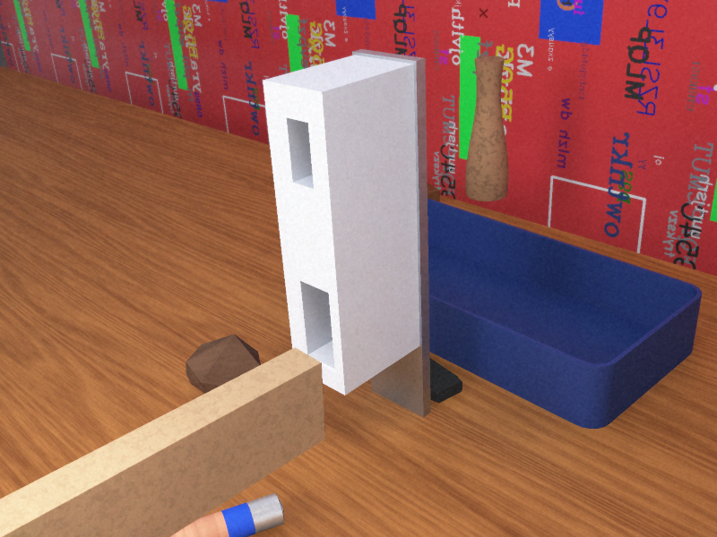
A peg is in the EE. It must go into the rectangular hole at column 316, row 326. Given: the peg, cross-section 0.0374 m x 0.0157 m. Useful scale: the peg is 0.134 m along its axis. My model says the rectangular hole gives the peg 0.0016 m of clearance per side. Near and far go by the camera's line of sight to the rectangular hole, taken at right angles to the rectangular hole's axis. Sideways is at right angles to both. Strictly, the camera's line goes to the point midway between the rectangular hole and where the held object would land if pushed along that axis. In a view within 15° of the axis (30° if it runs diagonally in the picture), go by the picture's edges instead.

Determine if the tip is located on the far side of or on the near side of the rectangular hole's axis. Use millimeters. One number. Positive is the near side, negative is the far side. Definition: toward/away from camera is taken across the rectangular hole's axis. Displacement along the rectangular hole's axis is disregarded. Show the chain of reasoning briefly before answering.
Tip at (312, 392), rectangular hole at (316, 326)
Gap along the axis ≈ 35.7 mm
Pushed straight in, it lands at (372, 354)
Its miss has a component of 33.9 px to the near side
Scale that way ≈ 1.29 px/mm
Offset = 33.9 / 1.29 = 26.3 mm
Answer: 26.3
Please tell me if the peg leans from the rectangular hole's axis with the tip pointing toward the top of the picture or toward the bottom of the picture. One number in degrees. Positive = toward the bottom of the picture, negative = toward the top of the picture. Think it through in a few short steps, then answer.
Tip at (312, 392)
50 mm back along its center line: (209, 451)
If it were straight, that would be at (212, 455)
The difference has a component of 5.3 px toward the top of the picture
At about 2.75 px/mm, that's 5.3 / 2.75 = 1.9 mm
Its tail end leans asin(1.9 / 50) = 2° that way, so its tip points toward the bottom of the picture
Answer: 2
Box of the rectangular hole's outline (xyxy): [298, 281, 333, 370]
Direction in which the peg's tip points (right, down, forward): [0.71, -0.33, 0.62]
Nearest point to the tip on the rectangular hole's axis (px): (256, 359)
